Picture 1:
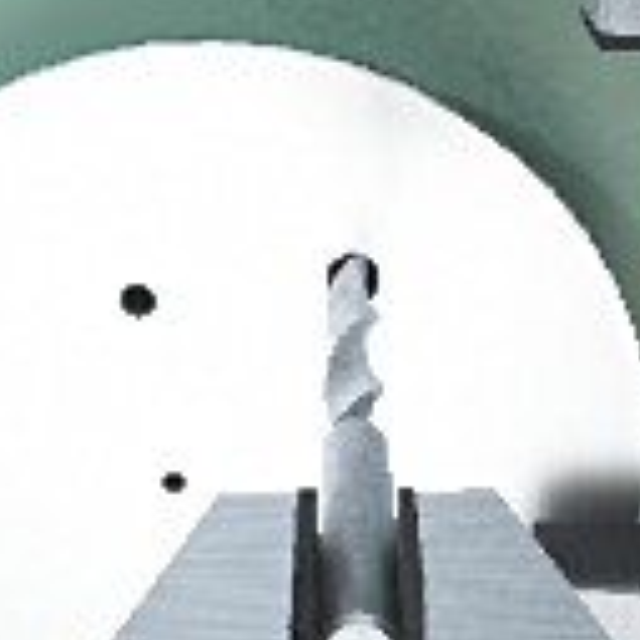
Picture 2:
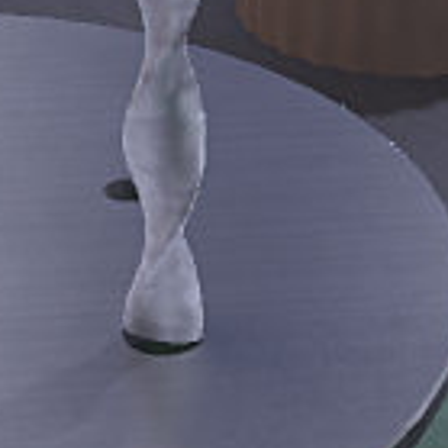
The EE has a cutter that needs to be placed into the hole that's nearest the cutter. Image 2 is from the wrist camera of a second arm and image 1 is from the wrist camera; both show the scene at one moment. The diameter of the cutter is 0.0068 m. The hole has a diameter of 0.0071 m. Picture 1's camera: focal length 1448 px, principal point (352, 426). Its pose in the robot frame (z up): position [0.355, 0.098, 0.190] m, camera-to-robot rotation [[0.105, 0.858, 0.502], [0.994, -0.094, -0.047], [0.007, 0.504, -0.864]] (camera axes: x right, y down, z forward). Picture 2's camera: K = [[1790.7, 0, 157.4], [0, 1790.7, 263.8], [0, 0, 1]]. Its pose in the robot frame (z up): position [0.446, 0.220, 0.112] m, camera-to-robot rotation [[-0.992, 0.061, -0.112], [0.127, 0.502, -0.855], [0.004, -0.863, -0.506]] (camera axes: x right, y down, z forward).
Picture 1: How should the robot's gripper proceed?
It's lined up and straight, so push it straight in.
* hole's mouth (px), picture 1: (353, 279)
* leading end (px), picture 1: (353, 279)
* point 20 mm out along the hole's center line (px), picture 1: (354, 355)
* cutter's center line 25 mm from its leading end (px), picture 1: (354, 378)
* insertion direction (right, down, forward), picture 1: [-0.01, -0.50, 0.86]
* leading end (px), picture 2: (162, 332)
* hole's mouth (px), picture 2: (162, 333)
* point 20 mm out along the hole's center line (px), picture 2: (164, 124)
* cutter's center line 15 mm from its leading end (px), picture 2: (163, 177)
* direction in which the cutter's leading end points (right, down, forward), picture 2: [0.00, 0.86, 0.51]
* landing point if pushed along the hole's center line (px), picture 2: (162, 333)
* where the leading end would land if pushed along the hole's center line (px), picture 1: (353, 279)
